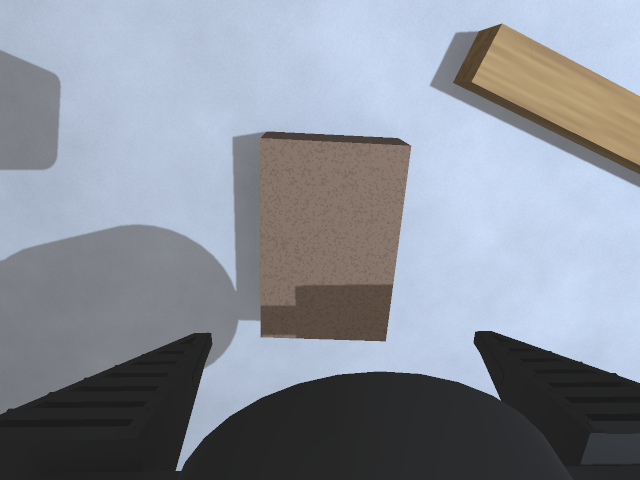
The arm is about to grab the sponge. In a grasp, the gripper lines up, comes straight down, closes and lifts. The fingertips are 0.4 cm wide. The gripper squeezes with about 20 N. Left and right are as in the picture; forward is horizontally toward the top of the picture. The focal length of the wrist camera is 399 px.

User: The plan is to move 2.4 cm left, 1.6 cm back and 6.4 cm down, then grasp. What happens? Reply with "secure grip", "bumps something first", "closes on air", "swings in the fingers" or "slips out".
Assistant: bumps something first

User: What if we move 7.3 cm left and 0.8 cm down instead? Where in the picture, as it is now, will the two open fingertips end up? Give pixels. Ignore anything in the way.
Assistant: (1, 326) and (253, 325)
